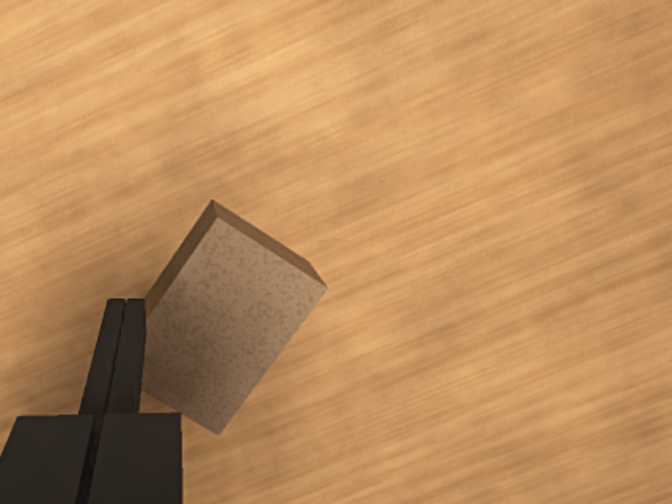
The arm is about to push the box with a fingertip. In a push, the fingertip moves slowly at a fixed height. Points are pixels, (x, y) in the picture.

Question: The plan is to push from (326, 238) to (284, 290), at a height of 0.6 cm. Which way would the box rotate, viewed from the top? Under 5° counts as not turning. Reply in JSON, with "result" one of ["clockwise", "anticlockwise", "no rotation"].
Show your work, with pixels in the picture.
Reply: In the picture, it goes mostly down.
The center of mass is at (215, 313). Projected to the push's height, it's at (213, 303).
The push's line passes right of the center of mass.
Pushing down, right of the center of mass, turns it clockwise.
Answer: {"result": "clockwise"}
